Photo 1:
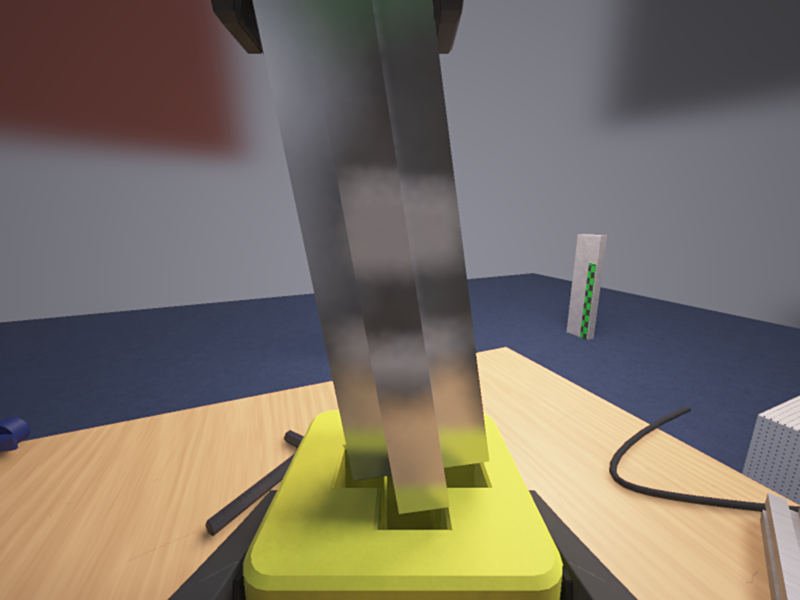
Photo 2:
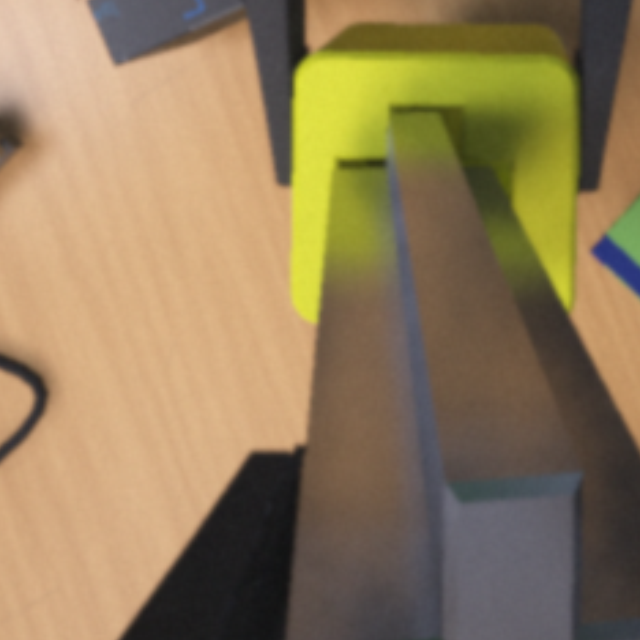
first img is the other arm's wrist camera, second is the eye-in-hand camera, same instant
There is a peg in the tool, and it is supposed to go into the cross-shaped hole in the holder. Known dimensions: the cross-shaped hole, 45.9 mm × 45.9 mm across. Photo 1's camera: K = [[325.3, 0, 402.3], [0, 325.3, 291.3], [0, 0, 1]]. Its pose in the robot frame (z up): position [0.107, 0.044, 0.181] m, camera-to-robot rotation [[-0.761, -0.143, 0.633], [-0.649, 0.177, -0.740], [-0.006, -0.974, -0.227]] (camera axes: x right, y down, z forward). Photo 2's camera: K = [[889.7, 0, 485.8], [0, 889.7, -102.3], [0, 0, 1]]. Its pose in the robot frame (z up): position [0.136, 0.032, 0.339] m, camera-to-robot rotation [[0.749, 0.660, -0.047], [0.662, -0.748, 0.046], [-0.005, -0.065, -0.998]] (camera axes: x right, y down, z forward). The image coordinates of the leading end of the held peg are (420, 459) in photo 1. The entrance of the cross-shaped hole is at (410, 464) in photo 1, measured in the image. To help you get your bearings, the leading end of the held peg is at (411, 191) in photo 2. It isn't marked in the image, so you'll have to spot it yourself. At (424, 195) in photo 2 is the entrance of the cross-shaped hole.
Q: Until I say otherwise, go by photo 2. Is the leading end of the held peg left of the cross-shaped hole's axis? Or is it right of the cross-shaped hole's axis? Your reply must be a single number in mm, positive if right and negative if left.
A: -3.5
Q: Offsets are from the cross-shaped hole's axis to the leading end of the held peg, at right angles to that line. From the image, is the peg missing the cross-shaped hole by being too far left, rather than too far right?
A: Yes
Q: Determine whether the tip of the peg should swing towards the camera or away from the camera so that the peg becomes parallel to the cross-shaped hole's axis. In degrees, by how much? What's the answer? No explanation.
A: towards, 3°
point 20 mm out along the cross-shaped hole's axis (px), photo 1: (410, 407)
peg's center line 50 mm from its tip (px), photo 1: (395, 306)
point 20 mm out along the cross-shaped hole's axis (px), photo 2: (418, 222)
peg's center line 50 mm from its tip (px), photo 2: (427, 270)
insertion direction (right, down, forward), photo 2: [0.01, 0.01, 1.00]
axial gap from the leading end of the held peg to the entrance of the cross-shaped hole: 3.2 mm
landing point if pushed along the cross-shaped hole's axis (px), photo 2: (412, 187)
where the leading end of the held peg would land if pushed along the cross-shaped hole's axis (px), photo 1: (420, 468)
